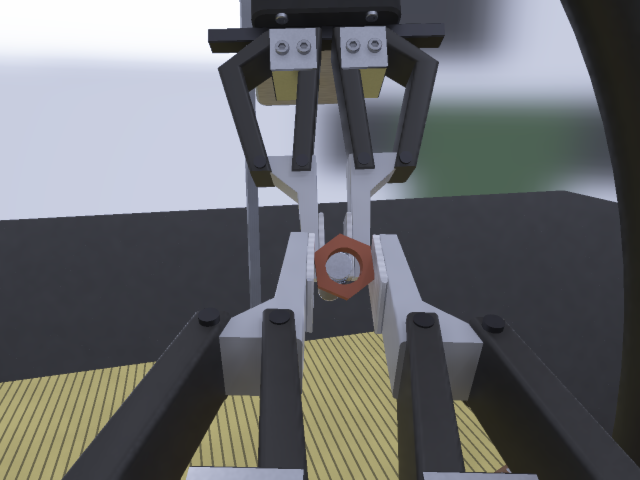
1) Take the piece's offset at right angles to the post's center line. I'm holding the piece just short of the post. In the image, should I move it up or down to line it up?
up
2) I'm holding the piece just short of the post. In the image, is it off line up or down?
down
